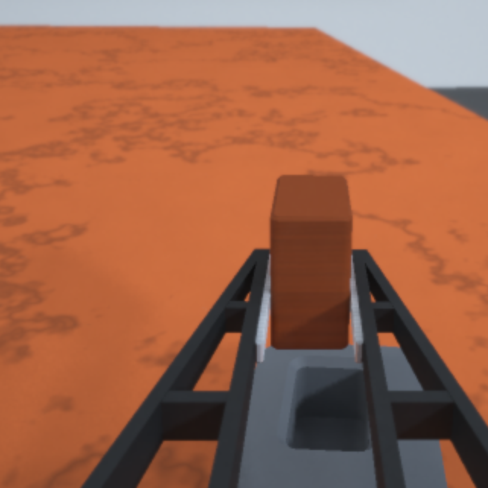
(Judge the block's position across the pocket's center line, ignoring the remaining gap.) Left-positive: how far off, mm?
5 mm
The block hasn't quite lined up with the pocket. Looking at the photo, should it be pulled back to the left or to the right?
It should be pulled back to the right.
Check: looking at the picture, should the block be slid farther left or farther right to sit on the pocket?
Farther right
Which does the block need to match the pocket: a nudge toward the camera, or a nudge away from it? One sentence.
It needs a nudge toward the camera.
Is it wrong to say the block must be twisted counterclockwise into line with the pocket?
Yes
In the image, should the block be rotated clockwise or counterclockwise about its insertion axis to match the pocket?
clockwise
